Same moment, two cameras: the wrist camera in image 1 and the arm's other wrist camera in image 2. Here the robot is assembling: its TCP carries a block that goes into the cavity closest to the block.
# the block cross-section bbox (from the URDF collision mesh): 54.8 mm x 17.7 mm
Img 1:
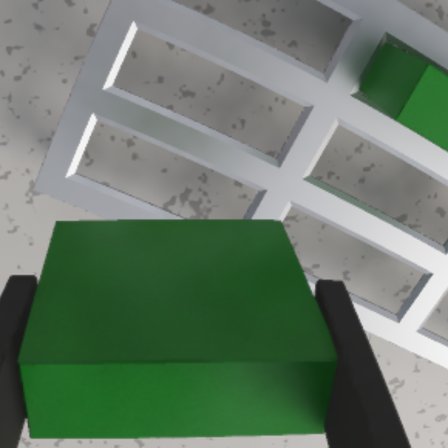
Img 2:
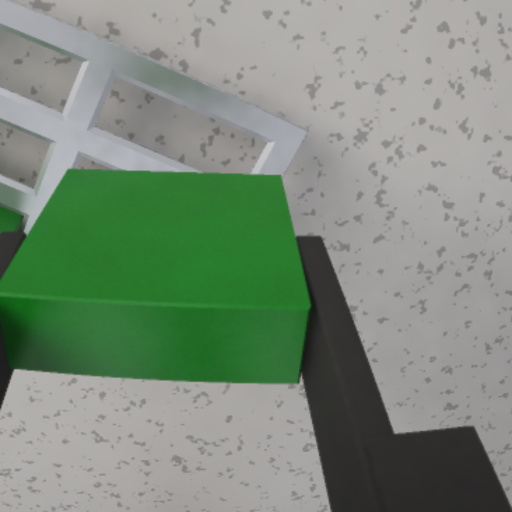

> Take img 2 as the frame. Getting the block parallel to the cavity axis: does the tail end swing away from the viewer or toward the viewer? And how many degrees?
away, 1 degree
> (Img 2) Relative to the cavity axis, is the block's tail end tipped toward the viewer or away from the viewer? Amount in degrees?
toward, 1 degree
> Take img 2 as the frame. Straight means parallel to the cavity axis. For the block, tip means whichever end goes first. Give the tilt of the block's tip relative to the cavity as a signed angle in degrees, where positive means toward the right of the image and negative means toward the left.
+3°
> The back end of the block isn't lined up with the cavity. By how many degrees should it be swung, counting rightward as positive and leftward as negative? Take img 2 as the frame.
+3°
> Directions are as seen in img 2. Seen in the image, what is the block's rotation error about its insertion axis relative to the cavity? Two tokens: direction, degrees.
anticlockwise 24
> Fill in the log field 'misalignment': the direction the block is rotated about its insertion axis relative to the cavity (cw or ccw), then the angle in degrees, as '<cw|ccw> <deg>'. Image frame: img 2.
ccw 24
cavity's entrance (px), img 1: (166, 182)
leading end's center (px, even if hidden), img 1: (168, 251)
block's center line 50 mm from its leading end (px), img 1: (177, 371)
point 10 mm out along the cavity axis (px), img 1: (166, 193)
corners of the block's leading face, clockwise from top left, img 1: (58, 222), (278, 220), (272, 280), (62, 282)
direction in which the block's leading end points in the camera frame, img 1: [-0.03, -0.58, 0.81]
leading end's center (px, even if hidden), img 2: (173, 202)
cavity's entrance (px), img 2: (181, 135)
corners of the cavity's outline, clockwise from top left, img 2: (115, 77), (267, 144), (242, 190), (94, 127)
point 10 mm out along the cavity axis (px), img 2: (180, 146)
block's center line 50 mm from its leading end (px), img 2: (153, 315)
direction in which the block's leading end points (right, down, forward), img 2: [0.04, -0.40, 0.92]
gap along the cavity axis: 51.4 mm
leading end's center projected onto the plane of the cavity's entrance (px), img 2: (176, 135)
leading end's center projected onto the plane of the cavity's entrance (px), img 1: (171, 182)
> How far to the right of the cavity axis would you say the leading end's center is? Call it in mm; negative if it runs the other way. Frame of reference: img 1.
1.5
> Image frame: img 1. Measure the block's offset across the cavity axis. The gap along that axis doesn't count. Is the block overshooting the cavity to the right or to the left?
right
